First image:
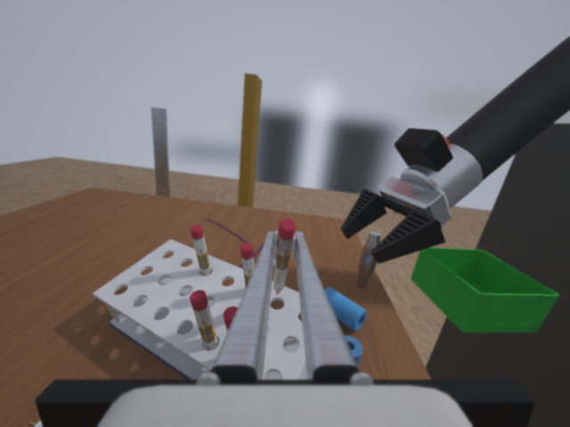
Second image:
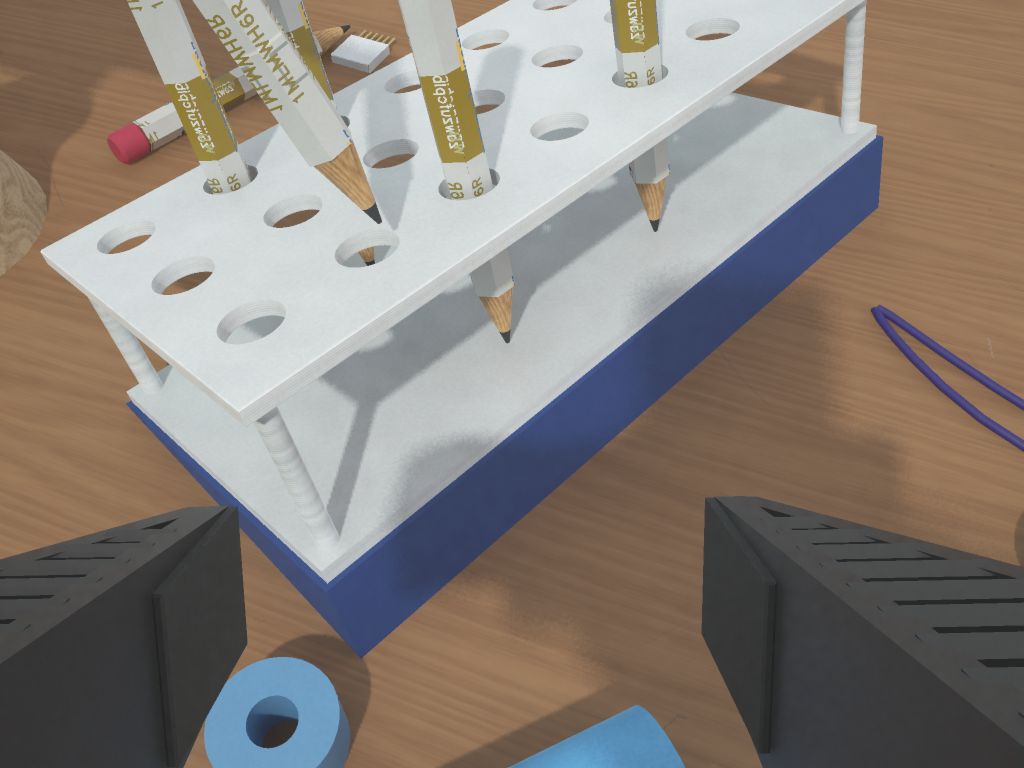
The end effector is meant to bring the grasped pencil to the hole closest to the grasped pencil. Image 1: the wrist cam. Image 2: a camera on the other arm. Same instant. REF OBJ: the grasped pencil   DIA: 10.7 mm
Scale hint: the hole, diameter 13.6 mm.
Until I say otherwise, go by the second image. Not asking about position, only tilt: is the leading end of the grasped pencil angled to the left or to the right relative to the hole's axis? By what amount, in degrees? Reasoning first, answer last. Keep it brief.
Leading end at [379, 222]
30 mm back along its center line: [291, 91]
If it were straight, that would be at [333, 77]
The difference has a component of 44.2 px to the left
At about 5.67 px/mm, that's 44.2 / 5.67 = 7.8 mm
Its rear end leans asin(7.8 / 30) = 15° that way, so its leading end points to the right
Answer: Right, 15°
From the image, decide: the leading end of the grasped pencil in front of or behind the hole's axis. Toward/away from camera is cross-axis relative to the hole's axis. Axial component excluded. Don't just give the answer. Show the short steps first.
The second image: leading end at [379, 222], hole at [367, 247]
The first image: leading end at [277, 294], hole at [277, 303]
Let g be the gap along the axis, d the offset away from the second image's camera, and s the offset to the right in the second image
s ≈ 4.0 mm
In the second image it looks 4.0 mm out along the axis: 0.86 g + 0.5 d - 0.01 s = 4.0
In the first image it looks 0.2 mm across the axis (right is positive): -0.85 d - 0.53 s = 0.2
Solving: g = 6.3 mm, d = -2.7 mm
Answer: In front
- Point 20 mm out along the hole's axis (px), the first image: [276, 288]
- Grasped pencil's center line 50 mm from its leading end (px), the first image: [281, 266]
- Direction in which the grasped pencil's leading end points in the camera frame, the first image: [-0.09, 0.67, 0.74]
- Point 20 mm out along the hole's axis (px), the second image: [337, 160]
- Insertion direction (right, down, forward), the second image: [0.18, 0.74, 0.65]
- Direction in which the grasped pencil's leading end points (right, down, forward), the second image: [0.44, 0.67, 0.59]
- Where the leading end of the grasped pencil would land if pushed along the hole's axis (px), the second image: [388, 248]
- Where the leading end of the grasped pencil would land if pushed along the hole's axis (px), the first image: [277, 298]
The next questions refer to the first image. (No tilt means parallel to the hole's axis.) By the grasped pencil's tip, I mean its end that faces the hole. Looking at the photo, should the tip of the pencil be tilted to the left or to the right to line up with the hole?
To the right.
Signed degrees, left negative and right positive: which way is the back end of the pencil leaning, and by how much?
+4°
